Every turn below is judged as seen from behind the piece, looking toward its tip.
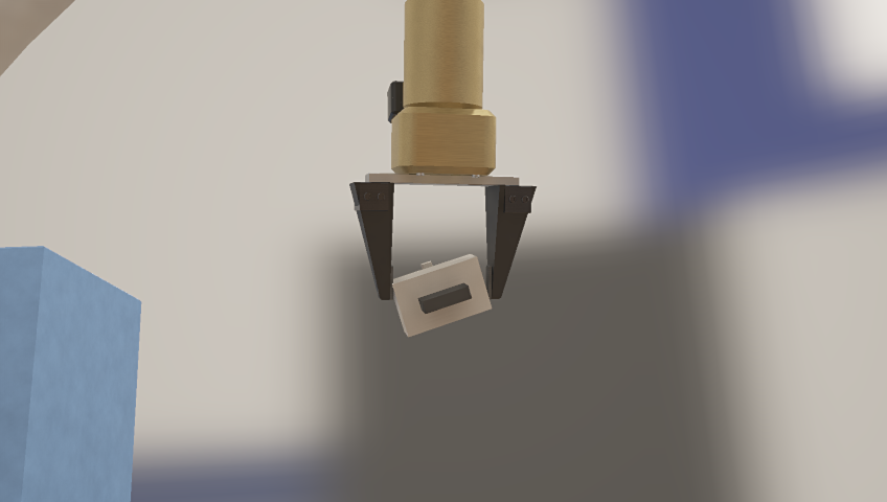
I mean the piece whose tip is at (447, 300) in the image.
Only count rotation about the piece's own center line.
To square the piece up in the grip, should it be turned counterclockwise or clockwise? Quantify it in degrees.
18° counterclockwise
